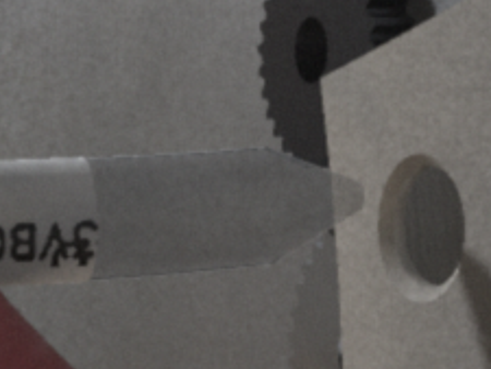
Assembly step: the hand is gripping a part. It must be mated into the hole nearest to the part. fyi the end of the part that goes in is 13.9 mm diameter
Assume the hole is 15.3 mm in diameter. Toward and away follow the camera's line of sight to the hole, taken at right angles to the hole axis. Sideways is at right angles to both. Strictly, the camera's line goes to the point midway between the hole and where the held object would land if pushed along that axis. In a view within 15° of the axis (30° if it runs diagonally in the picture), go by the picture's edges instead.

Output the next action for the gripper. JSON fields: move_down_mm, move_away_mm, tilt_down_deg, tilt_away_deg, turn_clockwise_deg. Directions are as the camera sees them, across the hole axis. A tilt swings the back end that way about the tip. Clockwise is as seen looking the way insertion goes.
{"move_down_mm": 4.8, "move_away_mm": -0.8, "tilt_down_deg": -1, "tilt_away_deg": -5, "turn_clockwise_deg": 0}
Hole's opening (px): [418, 228]
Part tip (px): [358, 195]
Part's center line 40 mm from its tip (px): [31, 222]
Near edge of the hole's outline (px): [456, 224]
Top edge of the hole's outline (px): [415, 166]
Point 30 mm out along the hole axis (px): [200, 250]
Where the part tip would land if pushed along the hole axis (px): [413, 189]
